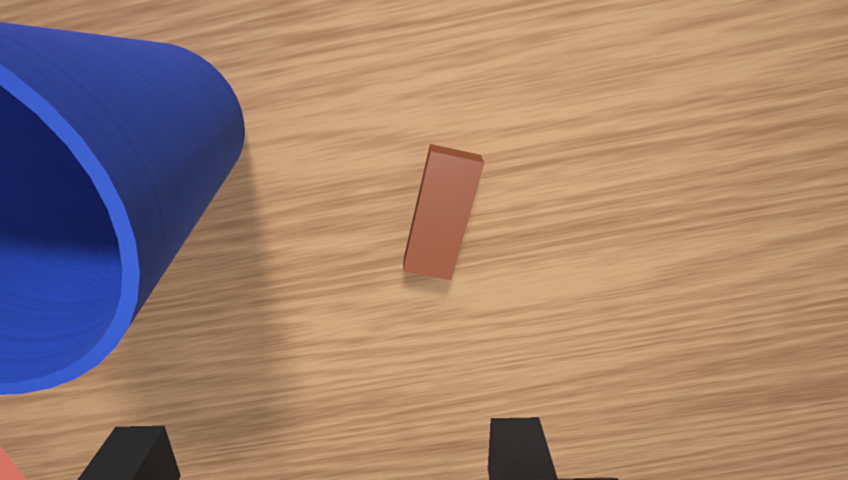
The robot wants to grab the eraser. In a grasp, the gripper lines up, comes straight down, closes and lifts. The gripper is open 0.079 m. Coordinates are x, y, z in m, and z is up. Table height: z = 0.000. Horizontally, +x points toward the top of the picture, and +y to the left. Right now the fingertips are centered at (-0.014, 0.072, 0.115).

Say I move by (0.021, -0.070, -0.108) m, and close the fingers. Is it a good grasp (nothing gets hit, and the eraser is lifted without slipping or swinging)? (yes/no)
no

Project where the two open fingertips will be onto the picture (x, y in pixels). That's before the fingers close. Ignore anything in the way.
(436, 210) and (617, 207)

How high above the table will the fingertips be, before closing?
0.007 m
